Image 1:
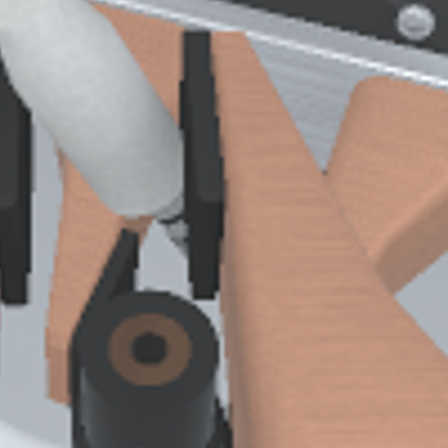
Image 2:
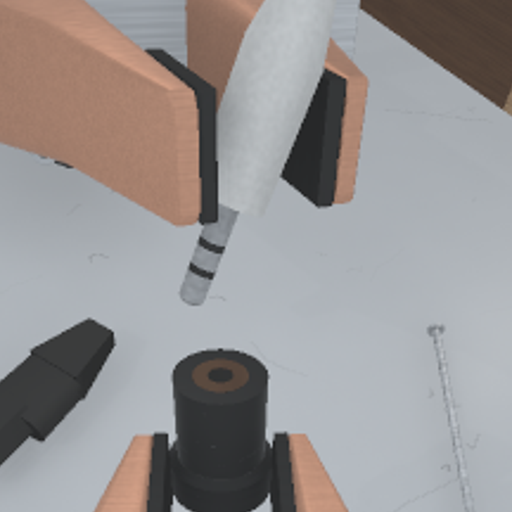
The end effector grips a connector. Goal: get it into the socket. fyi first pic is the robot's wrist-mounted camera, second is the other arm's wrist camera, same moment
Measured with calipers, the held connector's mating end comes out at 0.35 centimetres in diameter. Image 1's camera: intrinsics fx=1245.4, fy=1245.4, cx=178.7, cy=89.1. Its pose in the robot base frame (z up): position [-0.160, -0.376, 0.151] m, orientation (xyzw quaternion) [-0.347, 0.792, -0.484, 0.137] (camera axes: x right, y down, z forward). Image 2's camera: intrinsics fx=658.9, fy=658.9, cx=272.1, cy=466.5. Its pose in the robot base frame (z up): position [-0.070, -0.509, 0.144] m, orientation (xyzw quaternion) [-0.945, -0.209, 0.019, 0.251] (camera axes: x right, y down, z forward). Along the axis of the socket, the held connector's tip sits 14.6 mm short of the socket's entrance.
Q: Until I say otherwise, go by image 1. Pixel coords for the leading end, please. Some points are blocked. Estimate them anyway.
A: (202, 251)

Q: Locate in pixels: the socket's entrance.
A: (149, 349)

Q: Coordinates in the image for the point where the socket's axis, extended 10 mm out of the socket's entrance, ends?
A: (150, 296)

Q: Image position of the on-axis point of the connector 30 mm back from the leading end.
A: (67, 62)

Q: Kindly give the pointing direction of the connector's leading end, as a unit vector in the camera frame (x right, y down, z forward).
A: [0.38, 0.60, 0.71]

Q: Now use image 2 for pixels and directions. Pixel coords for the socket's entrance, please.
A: (220, 375)

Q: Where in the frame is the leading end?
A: (189, 301)

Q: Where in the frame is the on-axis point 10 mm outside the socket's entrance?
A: (219, 317)

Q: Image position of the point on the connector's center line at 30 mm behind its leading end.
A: (281, 60)

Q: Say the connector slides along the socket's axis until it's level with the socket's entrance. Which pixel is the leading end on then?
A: (193, 390)

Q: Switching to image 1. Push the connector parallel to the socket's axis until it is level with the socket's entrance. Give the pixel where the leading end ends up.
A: (196, 330)

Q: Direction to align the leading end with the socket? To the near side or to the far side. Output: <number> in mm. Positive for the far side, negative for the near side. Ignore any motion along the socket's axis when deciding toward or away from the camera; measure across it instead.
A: -3

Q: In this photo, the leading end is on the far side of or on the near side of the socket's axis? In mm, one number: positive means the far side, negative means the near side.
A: 3

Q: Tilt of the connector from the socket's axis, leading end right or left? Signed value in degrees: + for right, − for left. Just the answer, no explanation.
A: 23.6

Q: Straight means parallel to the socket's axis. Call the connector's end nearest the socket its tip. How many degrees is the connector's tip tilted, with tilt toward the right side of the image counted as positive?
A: 23.6°

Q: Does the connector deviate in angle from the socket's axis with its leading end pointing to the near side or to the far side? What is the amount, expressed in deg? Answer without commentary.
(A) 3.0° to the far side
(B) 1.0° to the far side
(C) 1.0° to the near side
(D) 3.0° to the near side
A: A

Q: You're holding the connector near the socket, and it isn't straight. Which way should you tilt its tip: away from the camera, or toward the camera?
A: toward

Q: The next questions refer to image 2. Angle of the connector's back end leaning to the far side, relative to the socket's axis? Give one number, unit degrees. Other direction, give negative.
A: 9.2

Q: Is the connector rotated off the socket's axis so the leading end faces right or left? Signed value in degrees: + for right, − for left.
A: -22.1

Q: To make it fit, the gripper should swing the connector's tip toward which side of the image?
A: Right
